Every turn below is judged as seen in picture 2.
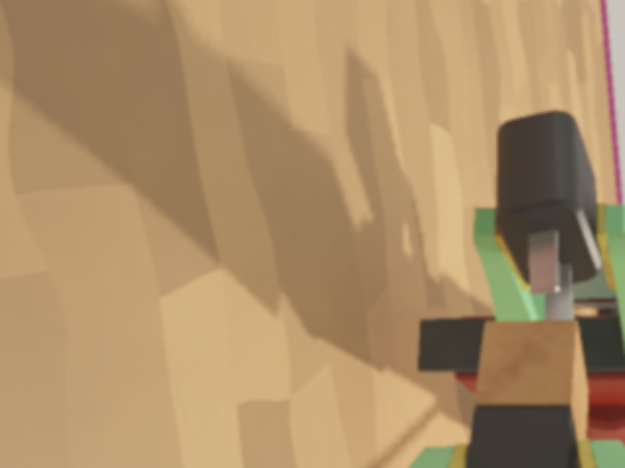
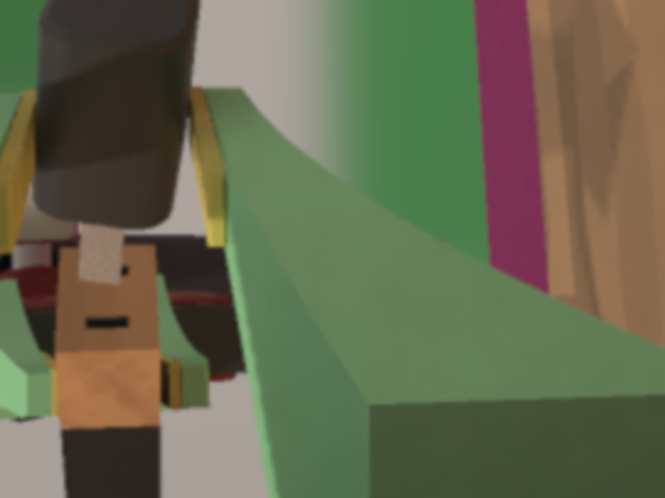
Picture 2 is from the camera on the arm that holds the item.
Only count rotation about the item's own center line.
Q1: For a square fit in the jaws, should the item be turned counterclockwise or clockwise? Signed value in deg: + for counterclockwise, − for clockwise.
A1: 9
